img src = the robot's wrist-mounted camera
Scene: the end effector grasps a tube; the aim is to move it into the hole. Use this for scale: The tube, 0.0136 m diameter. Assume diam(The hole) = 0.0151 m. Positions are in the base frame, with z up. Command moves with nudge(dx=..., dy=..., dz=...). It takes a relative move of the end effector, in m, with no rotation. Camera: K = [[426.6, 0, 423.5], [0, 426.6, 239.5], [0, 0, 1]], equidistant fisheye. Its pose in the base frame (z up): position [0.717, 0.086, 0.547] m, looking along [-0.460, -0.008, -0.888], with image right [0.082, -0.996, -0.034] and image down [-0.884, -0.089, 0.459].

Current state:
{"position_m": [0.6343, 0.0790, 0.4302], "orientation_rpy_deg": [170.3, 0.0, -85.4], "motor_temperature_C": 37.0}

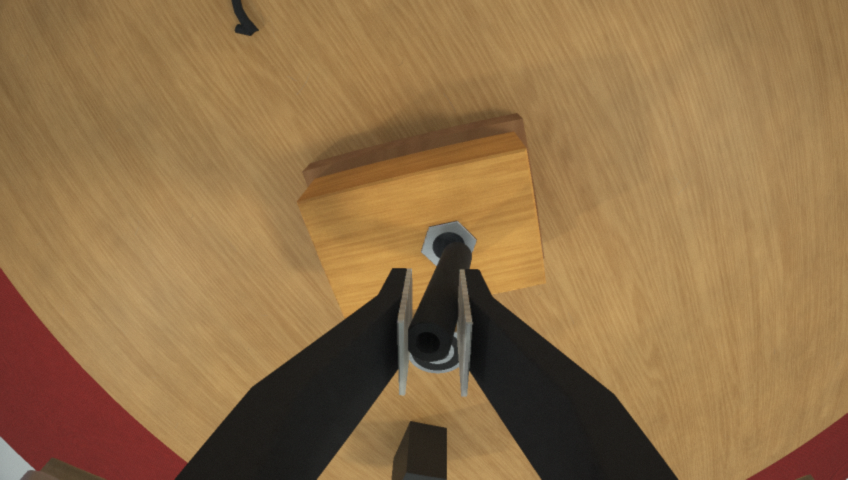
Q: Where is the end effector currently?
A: [0.6343, 0.0790, 0.4302]
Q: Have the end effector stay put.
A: nudge(dx=0.0000, dy=0.0000, dz=0.0000)
